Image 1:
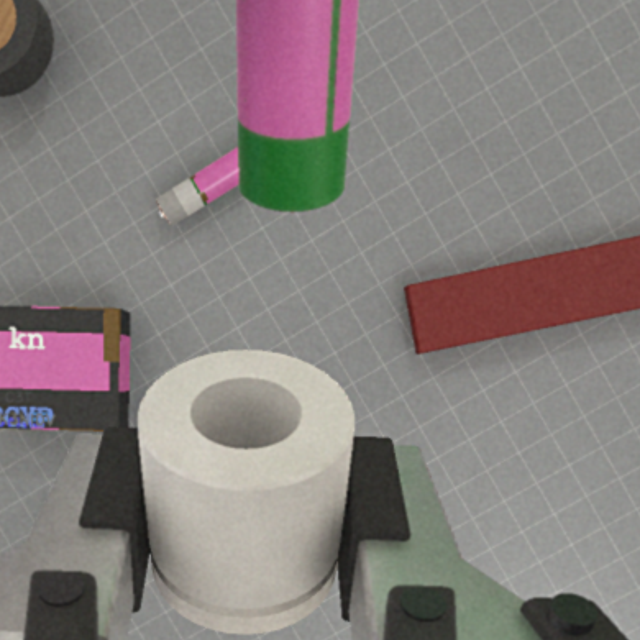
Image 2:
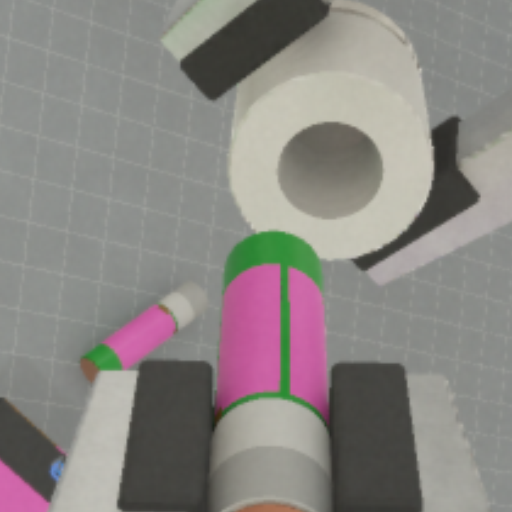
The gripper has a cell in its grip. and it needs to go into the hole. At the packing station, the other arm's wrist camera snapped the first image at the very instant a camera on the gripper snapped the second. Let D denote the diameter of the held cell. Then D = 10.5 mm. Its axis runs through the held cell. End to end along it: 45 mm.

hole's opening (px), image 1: (246, 411)
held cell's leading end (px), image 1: (291, 188)
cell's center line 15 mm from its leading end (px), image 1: (296, 28)
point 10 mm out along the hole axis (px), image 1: (246, 340)
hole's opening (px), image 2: (330, 171)
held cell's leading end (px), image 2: (273, 272)
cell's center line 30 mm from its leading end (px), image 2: (270, 443)
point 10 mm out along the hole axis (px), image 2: (330, 209)
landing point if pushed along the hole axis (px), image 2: (279, 169)
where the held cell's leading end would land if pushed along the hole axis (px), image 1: (281, 388)
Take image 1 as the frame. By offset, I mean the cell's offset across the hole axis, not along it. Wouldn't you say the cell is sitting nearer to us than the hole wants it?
No
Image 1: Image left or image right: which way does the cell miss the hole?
Image right
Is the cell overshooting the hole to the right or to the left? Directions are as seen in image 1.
right
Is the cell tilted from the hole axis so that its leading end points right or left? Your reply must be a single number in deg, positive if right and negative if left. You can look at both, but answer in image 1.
1
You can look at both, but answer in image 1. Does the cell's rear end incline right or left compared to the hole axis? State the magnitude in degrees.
left, 1°
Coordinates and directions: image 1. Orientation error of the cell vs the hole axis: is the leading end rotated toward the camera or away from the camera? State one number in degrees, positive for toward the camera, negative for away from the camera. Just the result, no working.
-1
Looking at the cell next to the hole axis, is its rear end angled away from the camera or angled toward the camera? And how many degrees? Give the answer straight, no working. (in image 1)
toward, 1°
